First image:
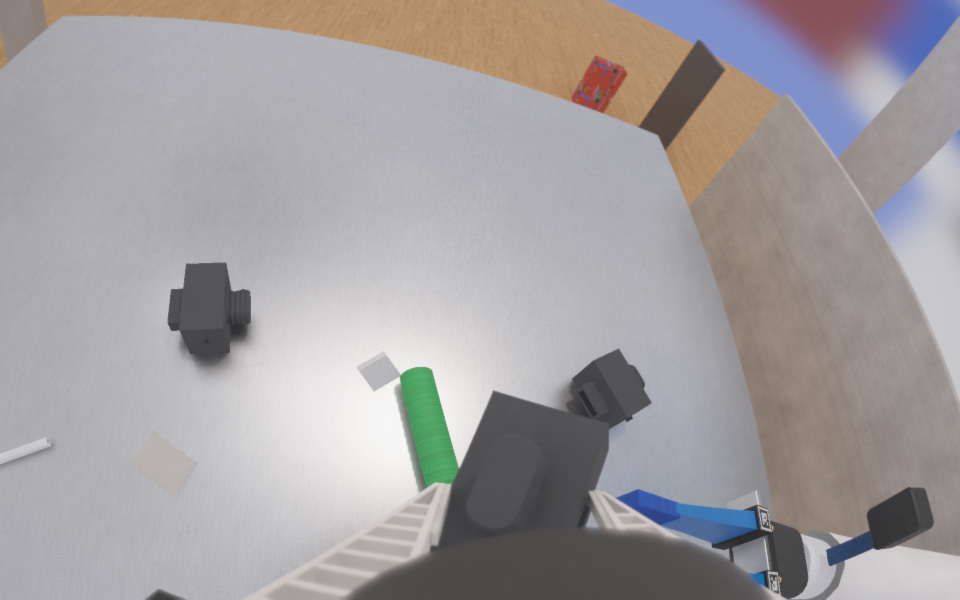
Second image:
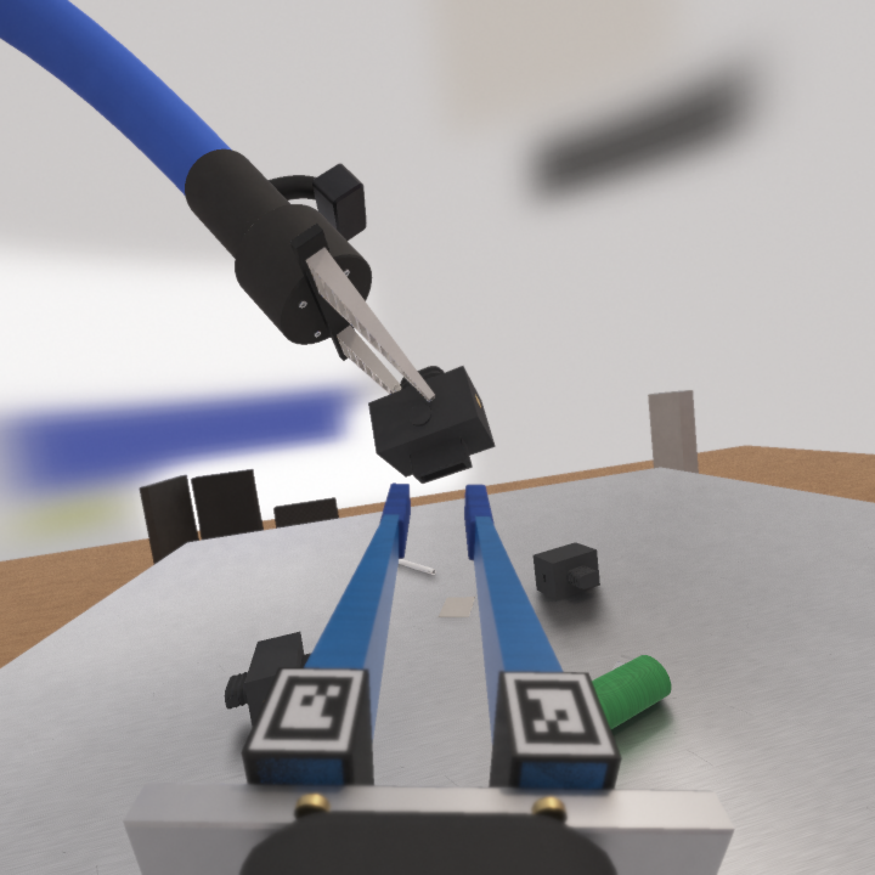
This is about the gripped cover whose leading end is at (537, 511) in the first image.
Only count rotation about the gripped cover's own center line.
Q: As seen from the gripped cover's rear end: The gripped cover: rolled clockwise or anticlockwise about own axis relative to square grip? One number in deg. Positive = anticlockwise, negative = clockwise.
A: -19
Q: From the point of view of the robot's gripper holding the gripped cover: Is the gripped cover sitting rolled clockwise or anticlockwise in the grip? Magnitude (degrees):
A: clockwise, 19°
